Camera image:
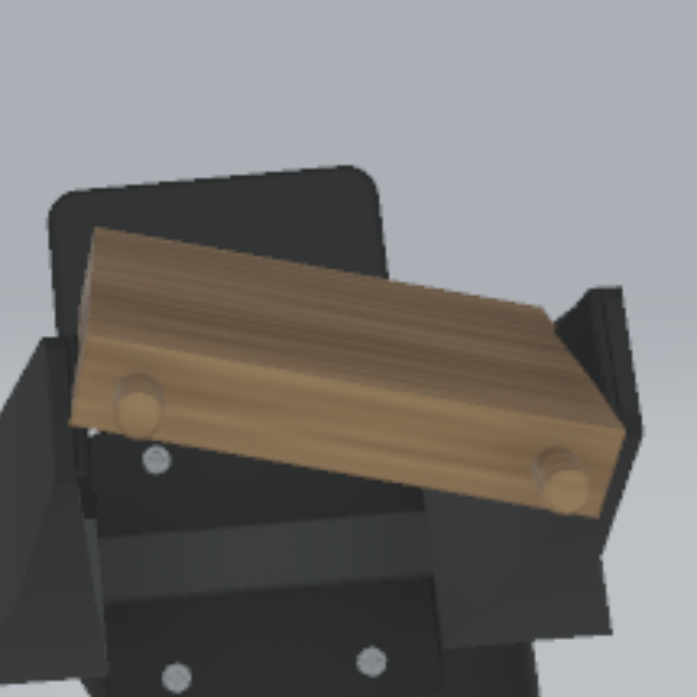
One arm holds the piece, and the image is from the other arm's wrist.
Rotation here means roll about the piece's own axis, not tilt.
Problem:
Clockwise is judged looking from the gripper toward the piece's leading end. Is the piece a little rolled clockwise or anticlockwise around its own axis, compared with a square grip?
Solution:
Anticlockwise

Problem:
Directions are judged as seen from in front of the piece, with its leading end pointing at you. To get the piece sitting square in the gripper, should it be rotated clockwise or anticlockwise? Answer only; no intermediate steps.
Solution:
Anticlockwise
